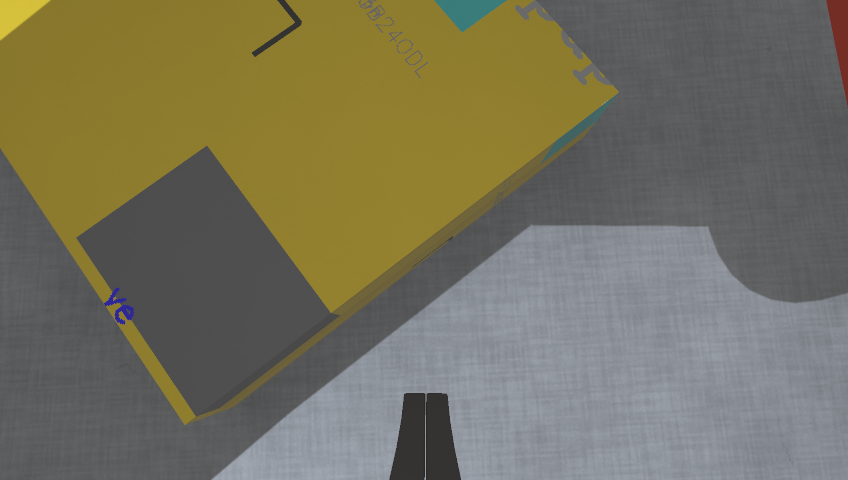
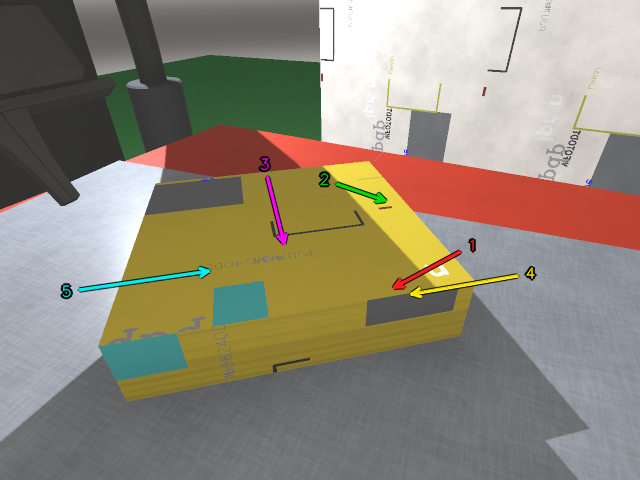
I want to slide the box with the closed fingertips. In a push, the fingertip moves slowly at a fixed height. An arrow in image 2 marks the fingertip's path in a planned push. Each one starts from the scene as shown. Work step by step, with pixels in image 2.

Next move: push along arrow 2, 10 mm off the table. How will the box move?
Center of mass: [282, 246]
Path: [337, 184] to [384, 200]
Looking along the push, its line passes 98 mm left of the center of mass.
Pushing on the left turns it clockwise.
Answer: It slides, and turns clockwise by about 10° (seen from above).

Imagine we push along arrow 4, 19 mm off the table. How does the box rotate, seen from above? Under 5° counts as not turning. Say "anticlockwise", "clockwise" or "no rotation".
Center of mass: [282, 246]
Path: [516, 276] to [412, 294]
Looking along the push, its line passes 57 mm left of the center of mass.
Pushing on the left turns it clockwise.
Answer: clockwise
